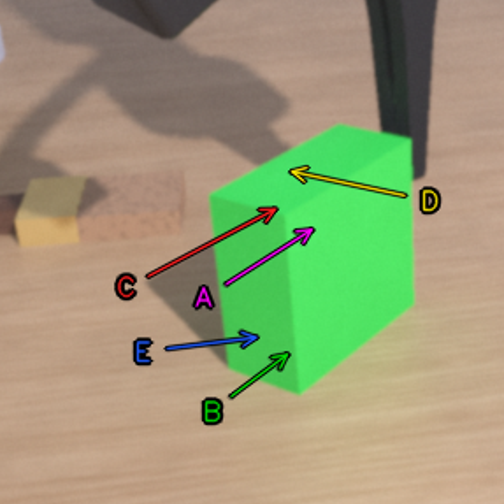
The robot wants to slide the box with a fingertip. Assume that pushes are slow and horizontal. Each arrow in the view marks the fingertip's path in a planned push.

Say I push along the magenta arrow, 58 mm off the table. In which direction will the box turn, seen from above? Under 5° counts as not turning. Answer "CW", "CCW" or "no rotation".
CCW

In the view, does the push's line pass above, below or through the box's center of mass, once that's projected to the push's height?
Below it

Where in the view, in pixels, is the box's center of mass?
[319, 254]
